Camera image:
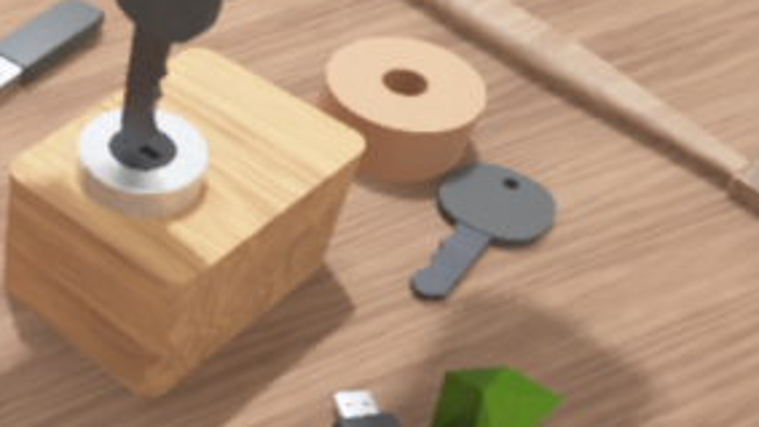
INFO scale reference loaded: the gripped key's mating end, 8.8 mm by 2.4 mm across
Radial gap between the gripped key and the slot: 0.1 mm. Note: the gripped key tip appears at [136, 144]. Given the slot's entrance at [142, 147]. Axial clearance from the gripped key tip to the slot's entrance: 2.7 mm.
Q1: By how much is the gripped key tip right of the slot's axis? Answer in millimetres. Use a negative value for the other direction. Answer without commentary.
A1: -1
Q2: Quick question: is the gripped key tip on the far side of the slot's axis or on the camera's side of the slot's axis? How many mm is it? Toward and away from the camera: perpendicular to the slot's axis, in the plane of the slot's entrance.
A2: camera's side, 2 mm
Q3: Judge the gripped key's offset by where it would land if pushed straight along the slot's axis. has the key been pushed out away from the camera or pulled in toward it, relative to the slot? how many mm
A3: pulled in toward the camera, 2 mm
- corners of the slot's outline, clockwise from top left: [122, 140], [130, 134], [163, 155], [154, 161]
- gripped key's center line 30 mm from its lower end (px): [156, 19]
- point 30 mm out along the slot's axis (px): [163, 29]
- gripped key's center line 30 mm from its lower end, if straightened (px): [157, 23]
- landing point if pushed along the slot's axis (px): [134, 154]
